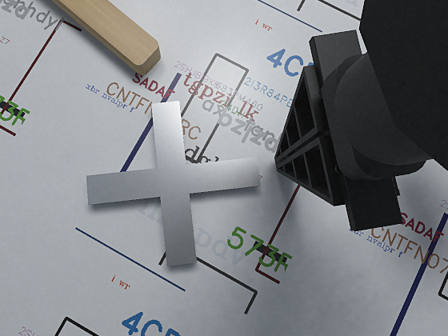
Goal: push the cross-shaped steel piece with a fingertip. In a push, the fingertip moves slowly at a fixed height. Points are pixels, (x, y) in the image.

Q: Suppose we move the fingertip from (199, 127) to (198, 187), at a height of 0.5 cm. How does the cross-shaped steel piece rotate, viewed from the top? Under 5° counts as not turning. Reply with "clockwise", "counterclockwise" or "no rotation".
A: clockwise
